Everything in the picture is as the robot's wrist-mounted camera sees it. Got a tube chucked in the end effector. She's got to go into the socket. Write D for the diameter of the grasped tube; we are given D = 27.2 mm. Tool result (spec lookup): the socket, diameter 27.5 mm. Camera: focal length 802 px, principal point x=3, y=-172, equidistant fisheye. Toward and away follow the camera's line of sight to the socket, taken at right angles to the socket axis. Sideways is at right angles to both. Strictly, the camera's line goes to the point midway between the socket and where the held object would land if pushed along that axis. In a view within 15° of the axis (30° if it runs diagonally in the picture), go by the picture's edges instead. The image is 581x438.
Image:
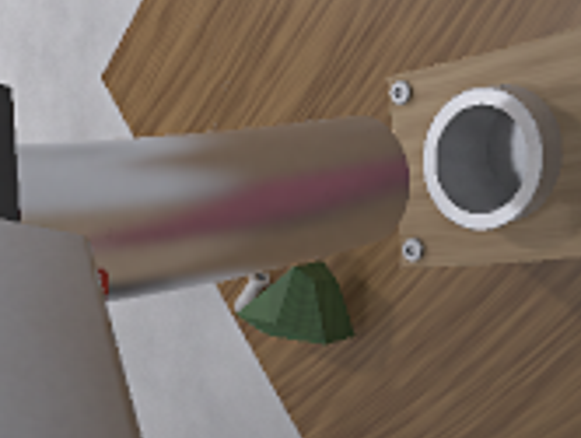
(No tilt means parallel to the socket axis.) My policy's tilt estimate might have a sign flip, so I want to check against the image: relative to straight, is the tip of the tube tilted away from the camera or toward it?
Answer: The tip is tilted toward the camera.
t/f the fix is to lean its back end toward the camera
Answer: true
